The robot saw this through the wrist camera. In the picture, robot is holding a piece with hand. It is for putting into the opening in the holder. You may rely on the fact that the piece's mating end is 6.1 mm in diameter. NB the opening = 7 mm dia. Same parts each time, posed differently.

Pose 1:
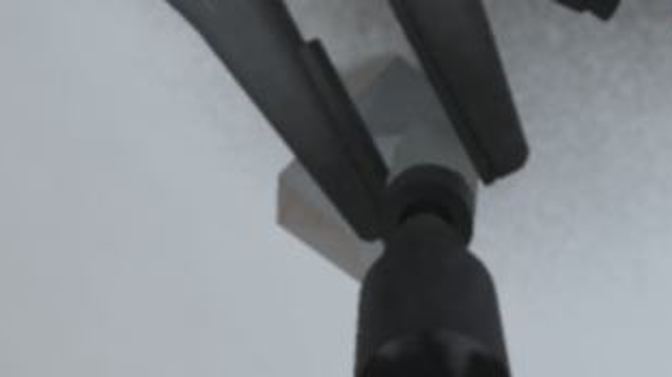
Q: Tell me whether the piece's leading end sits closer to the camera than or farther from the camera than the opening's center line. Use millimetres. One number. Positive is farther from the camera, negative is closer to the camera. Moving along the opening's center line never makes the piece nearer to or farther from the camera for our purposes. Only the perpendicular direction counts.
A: 0
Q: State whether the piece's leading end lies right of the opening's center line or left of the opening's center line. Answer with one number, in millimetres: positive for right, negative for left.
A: 0

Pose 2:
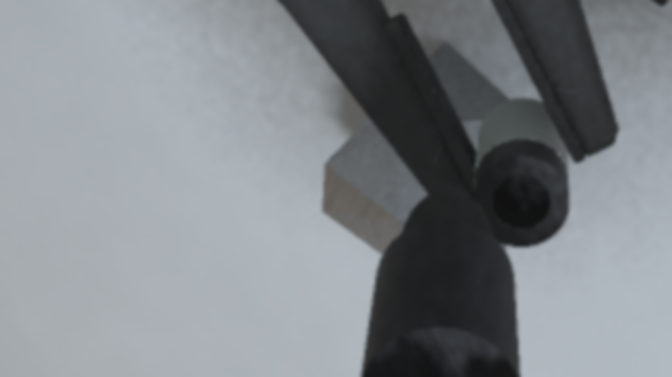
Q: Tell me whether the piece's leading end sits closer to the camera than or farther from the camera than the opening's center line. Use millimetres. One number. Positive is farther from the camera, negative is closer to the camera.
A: 1
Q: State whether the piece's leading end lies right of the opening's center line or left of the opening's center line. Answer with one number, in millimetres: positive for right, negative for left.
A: -9

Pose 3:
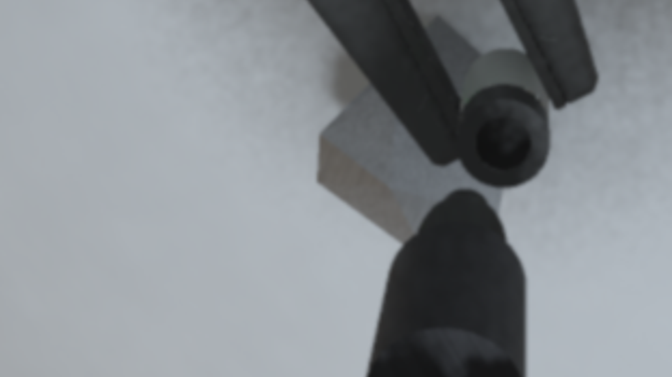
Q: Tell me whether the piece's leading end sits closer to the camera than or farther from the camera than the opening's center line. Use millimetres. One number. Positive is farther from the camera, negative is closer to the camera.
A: 5
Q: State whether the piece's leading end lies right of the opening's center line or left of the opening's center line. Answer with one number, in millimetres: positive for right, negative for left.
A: -4

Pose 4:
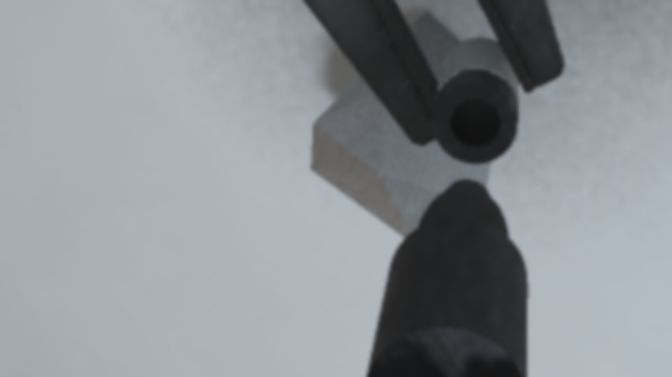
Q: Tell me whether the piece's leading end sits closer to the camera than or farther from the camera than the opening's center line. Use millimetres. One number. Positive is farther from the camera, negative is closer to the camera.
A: 0
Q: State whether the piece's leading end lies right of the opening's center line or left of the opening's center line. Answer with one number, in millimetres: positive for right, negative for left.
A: 0

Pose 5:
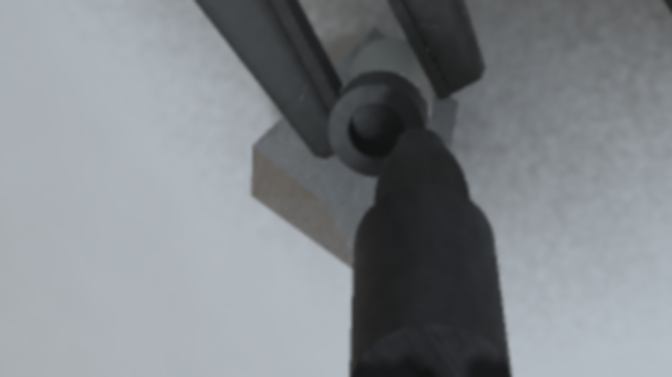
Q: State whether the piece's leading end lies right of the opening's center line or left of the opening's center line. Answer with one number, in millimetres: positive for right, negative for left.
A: 6

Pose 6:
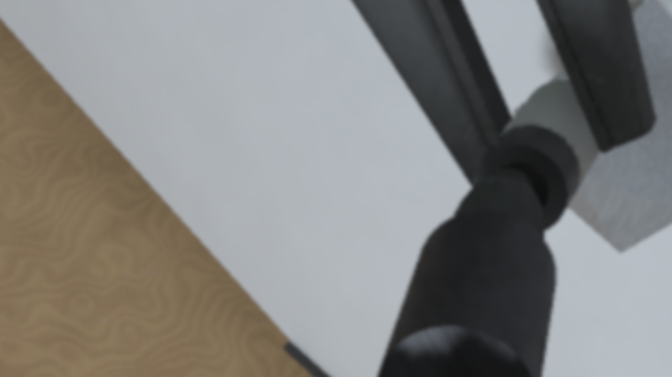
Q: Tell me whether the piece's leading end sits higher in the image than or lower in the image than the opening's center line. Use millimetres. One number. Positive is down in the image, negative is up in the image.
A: 0
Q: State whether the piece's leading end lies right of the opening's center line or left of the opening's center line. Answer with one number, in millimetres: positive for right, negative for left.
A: -1

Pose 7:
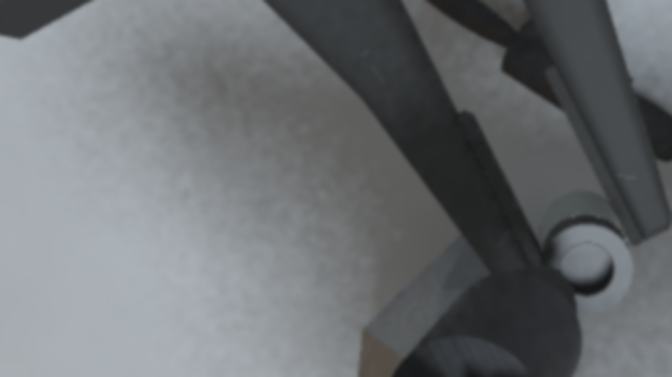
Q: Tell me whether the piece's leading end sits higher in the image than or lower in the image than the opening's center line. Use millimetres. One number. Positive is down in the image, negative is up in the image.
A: 0
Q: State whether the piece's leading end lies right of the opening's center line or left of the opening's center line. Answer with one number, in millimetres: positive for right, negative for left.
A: -5

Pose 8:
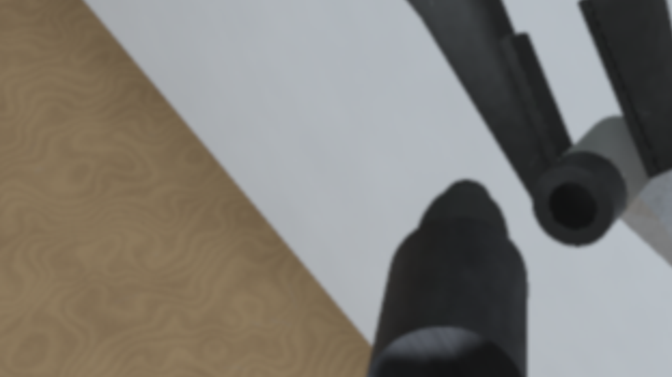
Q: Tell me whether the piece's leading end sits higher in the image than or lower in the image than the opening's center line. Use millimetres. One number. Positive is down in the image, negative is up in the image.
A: -10
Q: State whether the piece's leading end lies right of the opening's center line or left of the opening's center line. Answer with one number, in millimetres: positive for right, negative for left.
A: -4
